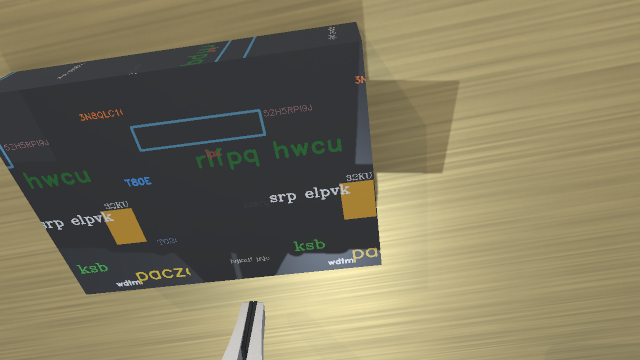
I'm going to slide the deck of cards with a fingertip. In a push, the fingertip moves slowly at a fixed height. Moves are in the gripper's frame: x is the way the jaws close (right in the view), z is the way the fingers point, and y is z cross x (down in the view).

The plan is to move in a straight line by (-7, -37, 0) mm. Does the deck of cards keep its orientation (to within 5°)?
Yes.

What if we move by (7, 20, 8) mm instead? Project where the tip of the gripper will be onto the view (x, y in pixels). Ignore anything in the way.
(280, 327)

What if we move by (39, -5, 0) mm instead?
(376, 298)

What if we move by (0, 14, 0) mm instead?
(257, 336)

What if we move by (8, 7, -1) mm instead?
(279, 325)

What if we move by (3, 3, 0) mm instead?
(262, 313)
